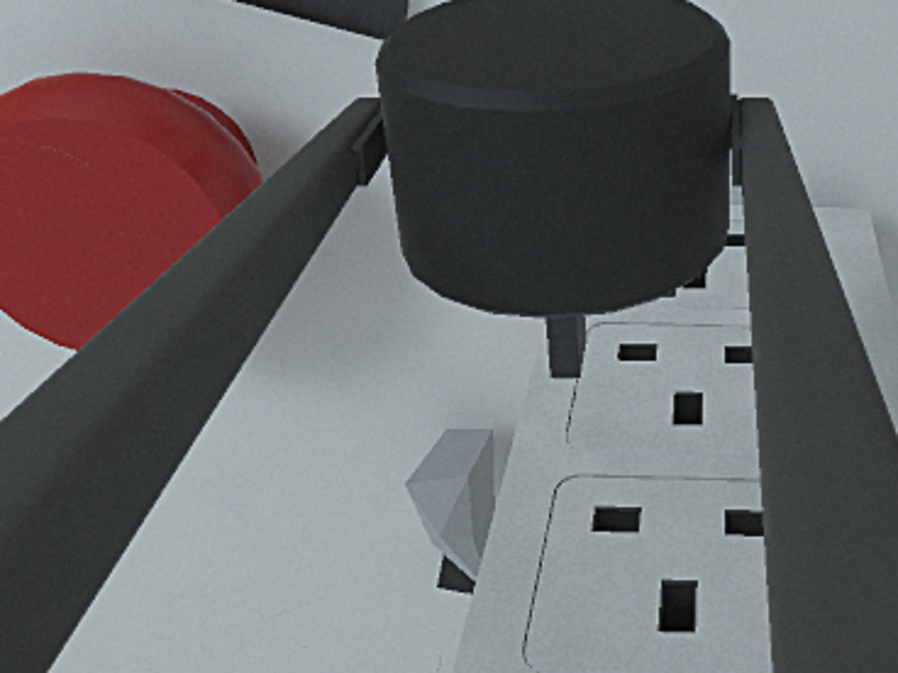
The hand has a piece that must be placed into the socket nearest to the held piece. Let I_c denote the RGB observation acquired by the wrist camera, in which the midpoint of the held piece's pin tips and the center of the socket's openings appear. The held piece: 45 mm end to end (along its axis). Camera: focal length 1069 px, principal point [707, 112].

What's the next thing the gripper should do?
Move the piece 1.53 cm to the right and 0.24 cm nearer to the camera. Then slide it straight in.
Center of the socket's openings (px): [680, 566]
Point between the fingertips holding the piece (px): [565, 112]
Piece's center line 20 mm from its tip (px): [567, 207]
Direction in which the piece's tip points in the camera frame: [0.00, 0.91, 0.41]
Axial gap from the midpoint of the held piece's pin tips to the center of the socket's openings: 4.44 cm
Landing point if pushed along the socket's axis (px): [584, 558]
